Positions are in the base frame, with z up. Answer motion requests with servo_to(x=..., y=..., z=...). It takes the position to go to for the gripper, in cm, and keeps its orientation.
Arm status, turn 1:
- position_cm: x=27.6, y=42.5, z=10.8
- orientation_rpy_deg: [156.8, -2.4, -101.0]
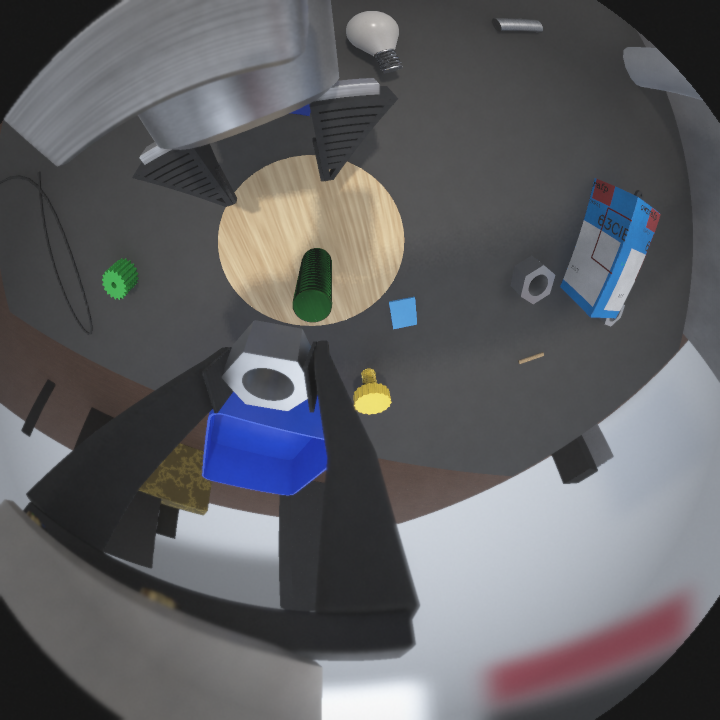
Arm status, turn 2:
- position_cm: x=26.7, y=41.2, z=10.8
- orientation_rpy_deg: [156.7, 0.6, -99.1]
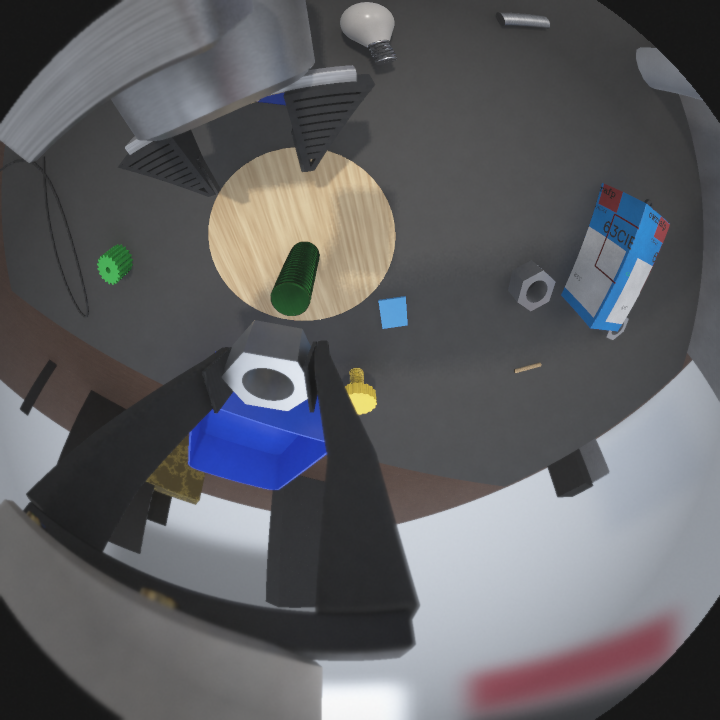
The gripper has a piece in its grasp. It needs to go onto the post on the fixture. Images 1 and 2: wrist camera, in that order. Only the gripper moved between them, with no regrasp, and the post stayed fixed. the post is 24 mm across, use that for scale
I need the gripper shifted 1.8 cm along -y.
servo_to(x=26.7, y=39.4, z=10.8)
